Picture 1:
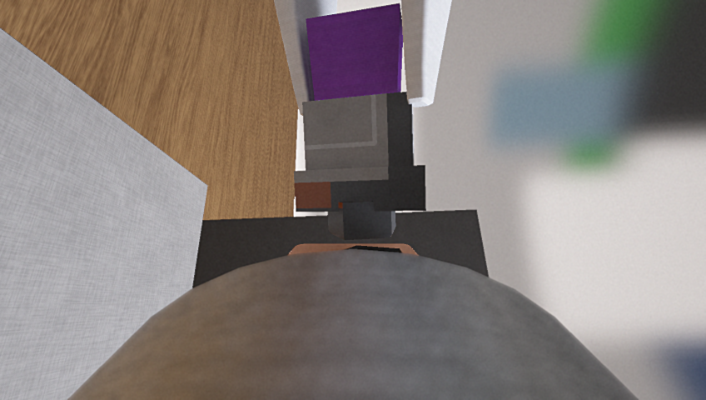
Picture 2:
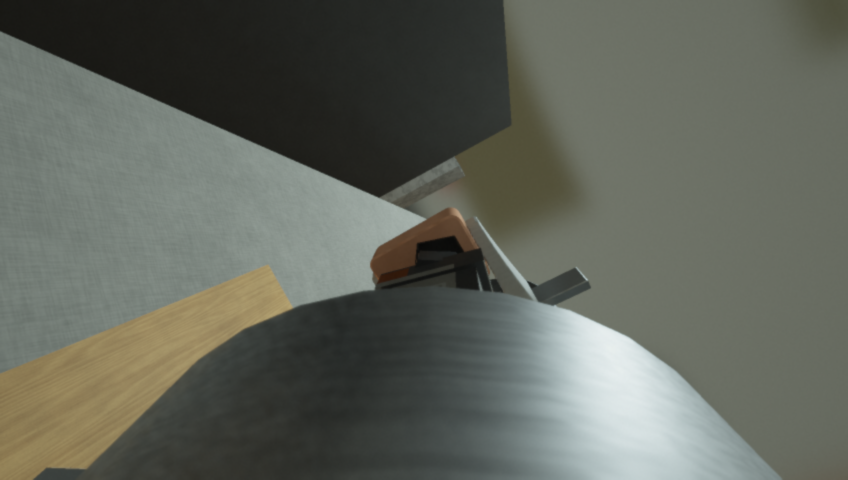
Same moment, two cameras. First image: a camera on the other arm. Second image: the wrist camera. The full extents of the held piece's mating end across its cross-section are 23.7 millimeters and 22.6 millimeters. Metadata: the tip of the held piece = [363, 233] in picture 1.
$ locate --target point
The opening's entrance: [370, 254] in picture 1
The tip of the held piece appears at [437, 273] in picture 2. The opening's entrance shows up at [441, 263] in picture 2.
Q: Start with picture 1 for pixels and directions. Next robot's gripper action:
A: Roll the held piece 13.3 deg counterclockwise, as seen from its back end. Move the held piece 2 mm right. Then slide it straight in.
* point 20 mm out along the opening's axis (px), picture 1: [370, 196]
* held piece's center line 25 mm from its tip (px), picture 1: [361, 158]
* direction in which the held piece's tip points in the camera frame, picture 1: [0.04, 1.00, 0.07]
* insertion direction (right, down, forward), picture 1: [0.00, 1.00, 0.09]
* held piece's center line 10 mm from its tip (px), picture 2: [436, 283]
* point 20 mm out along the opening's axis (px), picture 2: [441, 282]
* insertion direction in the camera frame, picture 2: [0.03, -0.31, 0.95]
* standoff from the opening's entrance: 7 mm
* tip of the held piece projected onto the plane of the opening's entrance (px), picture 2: [437, 266]
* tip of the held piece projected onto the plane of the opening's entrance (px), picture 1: [363, 255]
